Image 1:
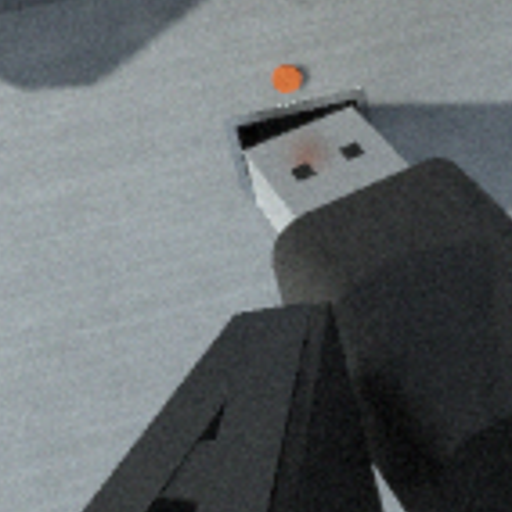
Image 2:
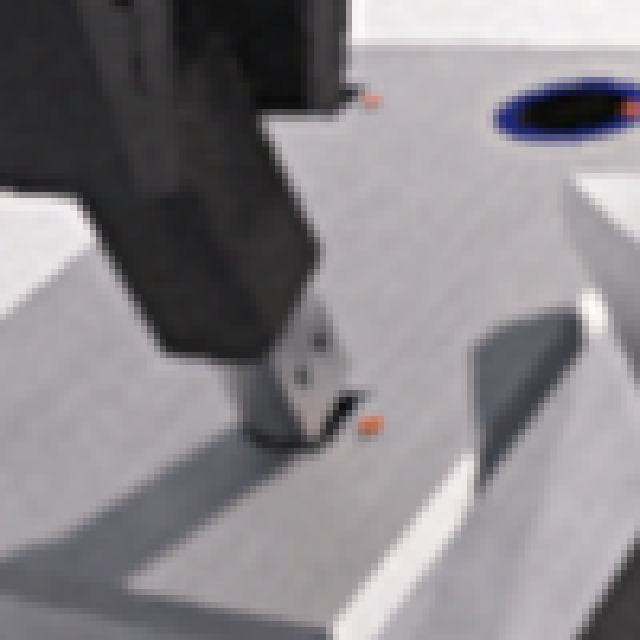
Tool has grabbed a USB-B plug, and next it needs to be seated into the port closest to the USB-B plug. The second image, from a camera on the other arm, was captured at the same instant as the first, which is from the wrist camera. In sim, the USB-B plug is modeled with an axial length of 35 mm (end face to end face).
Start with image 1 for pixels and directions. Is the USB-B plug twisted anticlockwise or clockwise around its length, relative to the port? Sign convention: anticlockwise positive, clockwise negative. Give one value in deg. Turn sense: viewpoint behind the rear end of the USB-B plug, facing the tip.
0
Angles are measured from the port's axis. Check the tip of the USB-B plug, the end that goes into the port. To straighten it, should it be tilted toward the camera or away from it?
Toward the camera
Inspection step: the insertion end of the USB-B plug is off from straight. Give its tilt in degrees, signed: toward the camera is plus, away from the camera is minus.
-3°
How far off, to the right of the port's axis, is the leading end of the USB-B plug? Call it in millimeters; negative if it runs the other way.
0.0
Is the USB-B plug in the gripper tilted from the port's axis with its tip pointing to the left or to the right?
left
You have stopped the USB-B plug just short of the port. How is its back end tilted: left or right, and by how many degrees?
Right, 19°
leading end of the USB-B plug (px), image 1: [308, 171]
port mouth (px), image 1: [307, 159]
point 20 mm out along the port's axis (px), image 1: [316, 339]
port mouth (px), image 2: [298, 417]
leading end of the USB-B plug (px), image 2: [294, 402]
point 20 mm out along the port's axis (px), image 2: [253, 192]
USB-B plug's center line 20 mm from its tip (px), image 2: [205, 228]
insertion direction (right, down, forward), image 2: [0.22, 0.90, 0.37]
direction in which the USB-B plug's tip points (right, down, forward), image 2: [0.40, 0.71, 0.58]
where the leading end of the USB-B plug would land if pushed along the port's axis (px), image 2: [297, 417]
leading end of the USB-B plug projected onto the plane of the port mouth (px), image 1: [307, 160]
